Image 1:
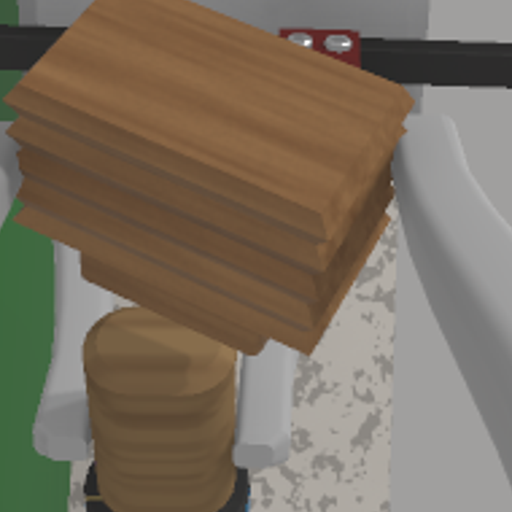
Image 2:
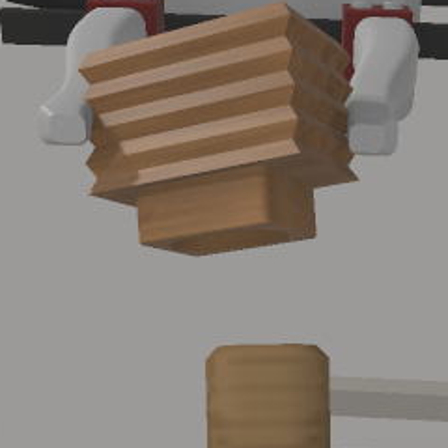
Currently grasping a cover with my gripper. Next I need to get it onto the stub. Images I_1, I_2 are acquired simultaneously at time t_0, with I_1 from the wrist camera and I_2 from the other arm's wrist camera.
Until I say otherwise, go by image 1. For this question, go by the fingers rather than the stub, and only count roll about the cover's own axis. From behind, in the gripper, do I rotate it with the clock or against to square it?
against
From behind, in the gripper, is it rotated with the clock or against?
with
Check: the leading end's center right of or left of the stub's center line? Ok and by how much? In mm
right, 6 mm
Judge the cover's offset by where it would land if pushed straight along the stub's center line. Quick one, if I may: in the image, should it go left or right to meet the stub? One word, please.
left
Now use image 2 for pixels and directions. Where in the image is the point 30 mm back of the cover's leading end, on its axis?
x=215, y=60
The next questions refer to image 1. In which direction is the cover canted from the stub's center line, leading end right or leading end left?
left
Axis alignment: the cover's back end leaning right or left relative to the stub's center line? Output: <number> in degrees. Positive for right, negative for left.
3
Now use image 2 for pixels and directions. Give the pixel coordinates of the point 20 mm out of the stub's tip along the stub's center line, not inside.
x=264, y=226
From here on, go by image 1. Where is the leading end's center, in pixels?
x=201, y=265
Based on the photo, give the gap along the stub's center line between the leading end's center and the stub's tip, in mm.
18 mm
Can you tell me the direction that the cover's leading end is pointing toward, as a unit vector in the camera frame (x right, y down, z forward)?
[-0.09, 0.70, 0.71]
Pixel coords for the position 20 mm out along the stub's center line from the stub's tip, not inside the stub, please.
x=153, y=246
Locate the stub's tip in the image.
x=158, y=340
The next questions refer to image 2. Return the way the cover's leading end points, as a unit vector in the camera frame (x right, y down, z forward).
[0.07, 1.00, 0.05]
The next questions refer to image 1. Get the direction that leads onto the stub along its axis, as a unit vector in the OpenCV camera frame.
[-0.03, 0.70, 0.72]
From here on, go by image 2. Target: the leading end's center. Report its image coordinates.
x=229, y=241
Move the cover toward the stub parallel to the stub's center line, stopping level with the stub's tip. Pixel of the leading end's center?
x=231, y=347
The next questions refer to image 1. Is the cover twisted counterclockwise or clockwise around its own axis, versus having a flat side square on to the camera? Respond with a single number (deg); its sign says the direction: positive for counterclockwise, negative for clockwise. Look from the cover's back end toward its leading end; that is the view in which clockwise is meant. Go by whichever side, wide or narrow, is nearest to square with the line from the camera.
-26
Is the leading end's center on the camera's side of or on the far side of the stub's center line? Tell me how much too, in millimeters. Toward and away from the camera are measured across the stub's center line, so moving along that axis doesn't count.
camera's side, 2 mm
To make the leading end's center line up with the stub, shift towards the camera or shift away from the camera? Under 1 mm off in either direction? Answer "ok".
away
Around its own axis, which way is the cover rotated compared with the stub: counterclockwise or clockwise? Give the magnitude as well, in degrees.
clockwise, 26 degrees
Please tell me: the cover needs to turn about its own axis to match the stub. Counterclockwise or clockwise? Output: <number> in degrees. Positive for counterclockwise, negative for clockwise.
26
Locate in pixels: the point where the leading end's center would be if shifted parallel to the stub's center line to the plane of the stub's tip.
x=203, y=348
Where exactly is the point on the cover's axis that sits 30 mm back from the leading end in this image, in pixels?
x=212, y=96
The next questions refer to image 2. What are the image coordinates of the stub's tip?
x=267, y=346
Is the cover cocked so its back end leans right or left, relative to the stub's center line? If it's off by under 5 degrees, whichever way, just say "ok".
ok
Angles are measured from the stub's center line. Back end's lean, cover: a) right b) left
b
